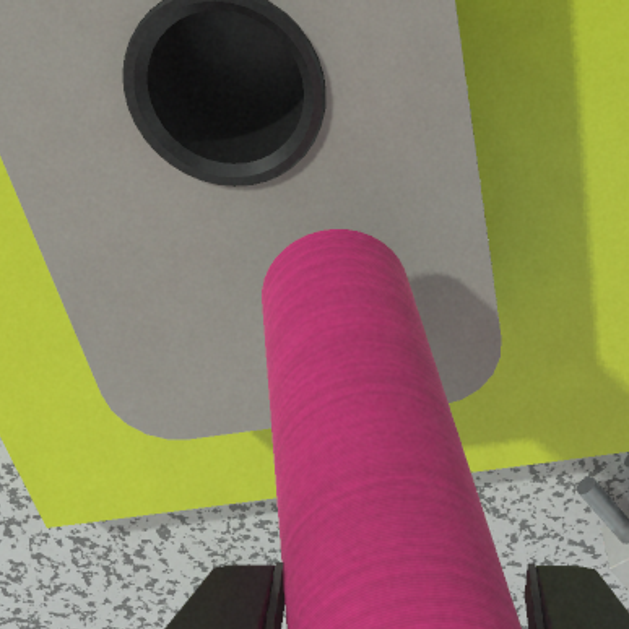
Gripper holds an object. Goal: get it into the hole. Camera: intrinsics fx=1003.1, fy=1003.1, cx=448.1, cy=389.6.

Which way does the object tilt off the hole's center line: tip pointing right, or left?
Left
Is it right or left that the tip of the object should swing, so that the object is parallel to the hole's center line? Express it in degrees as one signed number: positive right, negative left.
8.8
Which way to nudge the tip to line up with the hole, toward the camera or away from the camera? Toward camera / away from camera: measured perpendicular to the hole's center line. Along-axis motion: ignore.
Toward
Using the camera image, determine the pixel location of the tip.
(336,296)
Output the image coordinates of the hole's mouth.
(224,93)
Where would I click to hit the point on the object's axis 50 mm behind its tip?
(384,537)
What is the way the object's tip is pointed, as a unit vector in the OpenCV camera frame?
[-0.19, -0.56, 0.80]
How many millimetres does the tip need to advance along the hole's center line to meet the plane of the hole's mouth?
11.8 mm
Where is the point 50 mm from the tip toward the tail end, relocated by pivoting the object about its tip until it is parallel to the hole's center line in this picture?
(303,541)
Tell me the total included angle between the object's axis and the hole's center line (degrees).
9.3 deg
